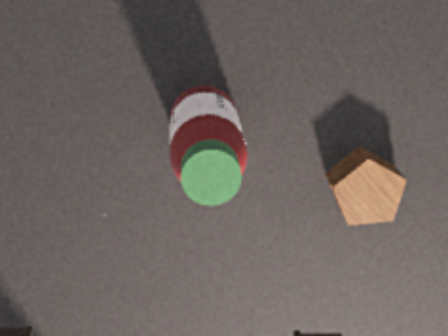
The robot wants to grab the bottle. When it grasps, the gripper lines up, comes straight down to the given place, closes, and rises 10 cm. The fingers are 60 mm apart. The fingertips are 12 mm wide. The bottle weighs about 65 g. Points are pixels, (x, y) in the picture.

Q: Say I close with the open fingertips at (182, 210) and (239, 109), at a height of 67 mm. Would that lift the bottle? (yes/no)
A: yes
